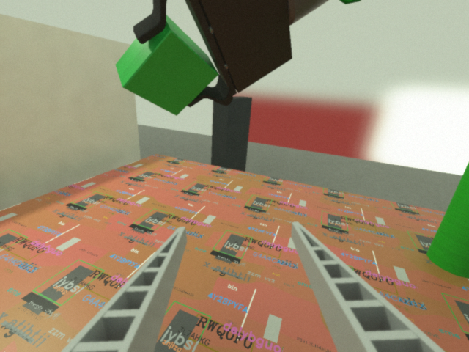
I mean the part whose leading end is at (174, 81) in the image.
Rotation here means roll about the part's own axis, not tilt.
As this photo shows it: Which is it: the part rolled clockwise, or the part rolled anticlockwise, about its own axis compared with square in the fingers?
anticlockwise
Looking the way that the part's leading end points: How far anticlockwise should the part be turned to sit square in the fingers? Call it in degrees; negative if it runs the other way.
17
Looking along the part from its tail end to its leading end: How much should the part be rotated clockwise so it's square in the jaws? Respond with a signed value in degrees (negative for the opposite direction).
-17
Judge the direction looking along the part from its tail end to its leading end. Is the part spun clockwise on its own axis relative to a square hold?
yes
